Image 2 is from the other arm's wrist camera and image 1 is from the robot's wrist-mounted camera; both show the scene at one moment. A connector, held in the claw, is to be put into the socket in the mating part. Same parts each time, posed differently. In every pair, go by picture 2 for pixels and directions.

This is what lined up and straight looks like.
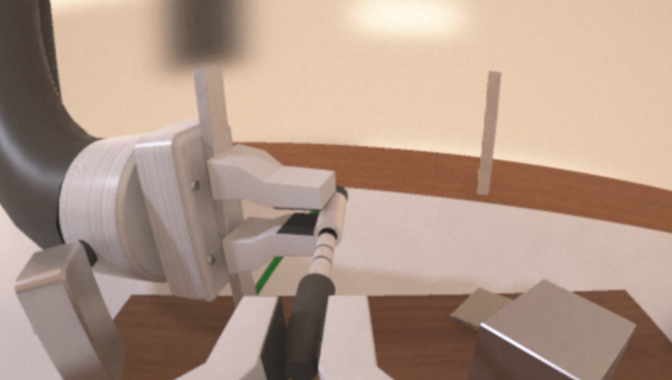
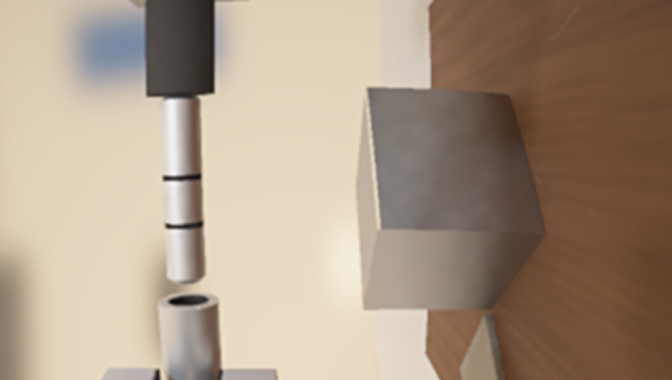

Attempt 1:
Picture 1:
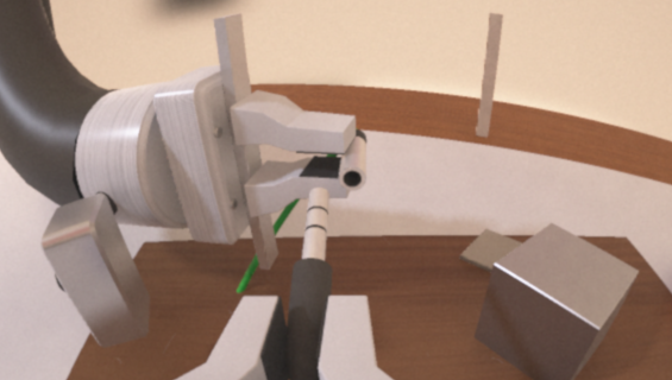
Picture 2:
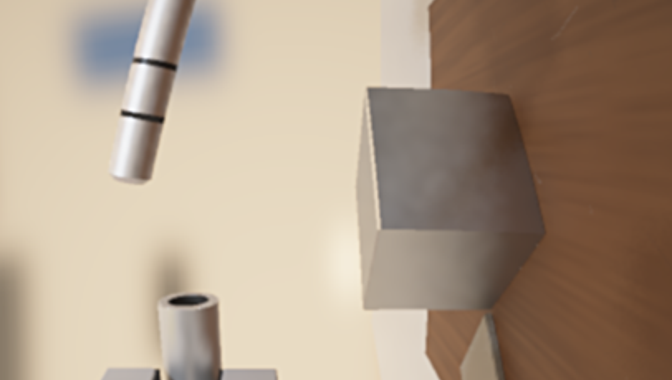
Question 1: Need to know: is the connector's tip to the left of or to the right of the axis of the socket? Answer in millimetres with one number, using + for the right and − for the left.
-8
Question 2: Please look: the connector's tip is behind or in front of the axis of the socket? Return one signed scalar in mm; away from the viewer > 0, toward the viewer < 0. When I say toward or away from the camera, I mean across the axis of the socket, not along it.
-8
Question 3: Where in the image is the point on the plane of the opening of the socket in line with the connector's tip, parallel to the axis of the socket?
(139, 319)
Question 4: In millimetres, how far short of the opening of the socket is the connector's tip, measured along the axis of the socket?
21 mm

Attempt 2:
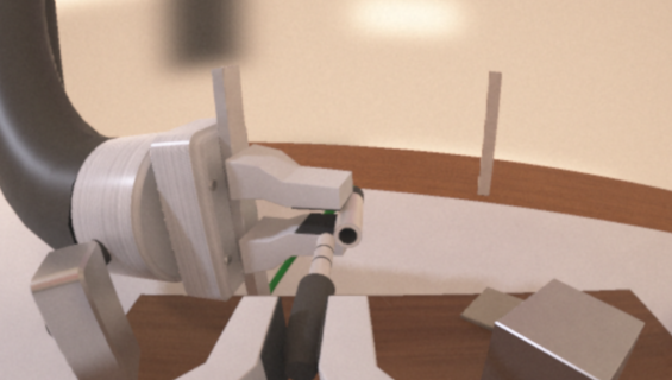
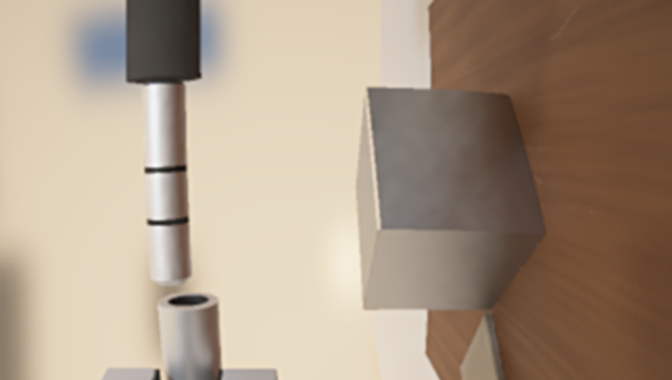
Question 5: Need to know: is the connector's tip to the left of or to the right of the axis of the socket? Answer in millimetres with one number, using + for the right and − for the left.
-2
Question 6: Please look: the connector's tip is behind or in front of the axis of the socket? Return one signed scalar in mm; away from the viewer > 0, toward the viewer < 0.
-7
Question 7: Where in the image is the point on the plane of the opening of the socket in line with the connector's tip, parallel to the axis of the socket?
(173, 314)
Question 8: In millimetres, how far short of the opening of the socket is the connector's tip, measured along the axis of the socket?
5 mm

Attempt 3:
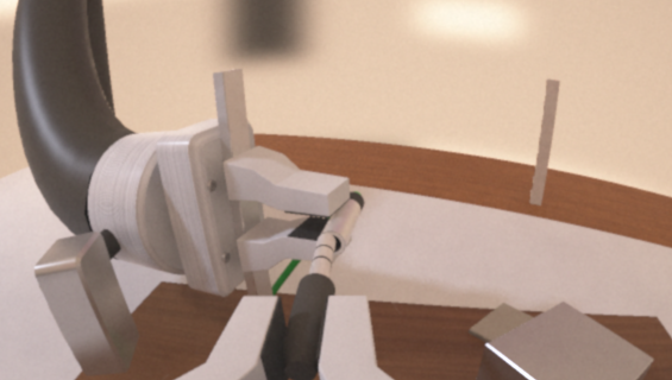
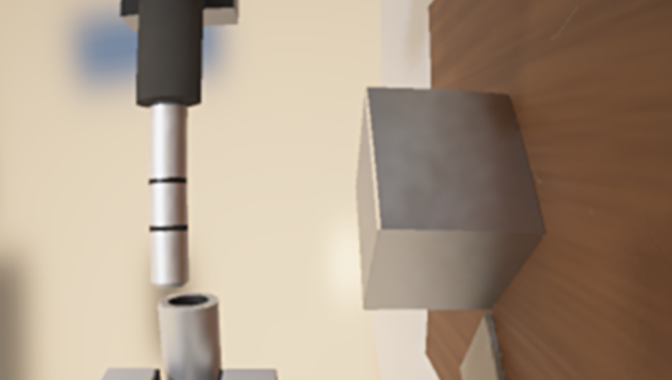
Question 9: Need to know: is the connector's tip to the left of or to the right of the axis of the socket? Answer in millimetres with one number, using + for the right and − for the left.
-3
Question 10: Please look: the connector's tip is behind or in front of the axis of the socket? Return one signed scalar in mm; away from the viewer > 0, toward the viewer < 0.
0
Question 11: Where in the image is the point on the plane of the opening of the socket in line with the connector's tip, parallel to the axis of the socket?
(171, 302)
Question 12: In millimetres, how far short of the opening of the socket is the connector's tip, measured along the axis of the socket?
3 mm

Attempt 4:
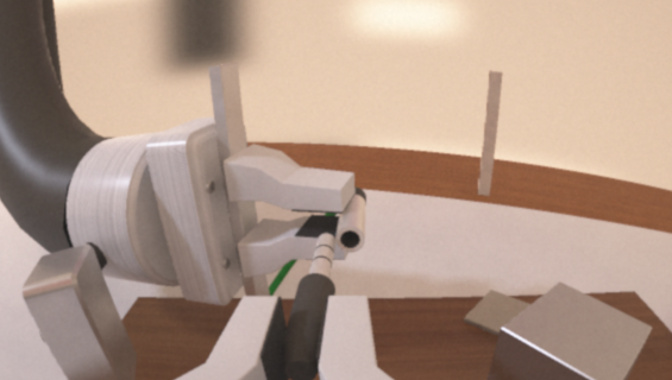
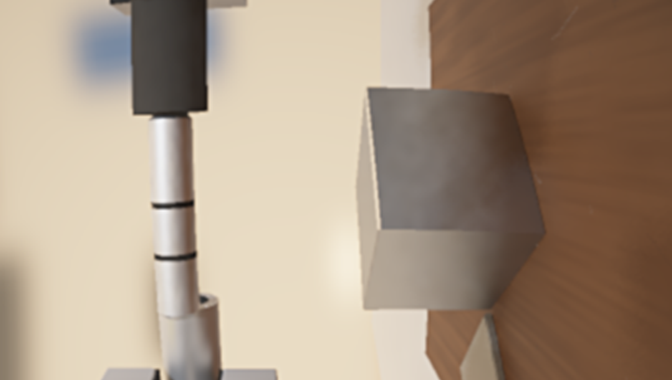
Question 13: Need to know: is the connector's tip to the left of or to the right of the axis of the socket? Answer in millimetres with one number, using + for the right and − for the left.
-2
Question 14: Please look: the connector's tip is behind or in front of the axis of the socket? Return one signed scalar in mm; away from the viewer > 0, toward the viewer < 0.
-8
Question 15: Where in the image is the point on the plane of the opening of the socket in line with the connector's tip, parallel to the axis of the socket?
(179, 316)
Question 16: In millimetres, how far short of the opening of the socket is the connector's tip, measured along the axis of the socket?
0 mm
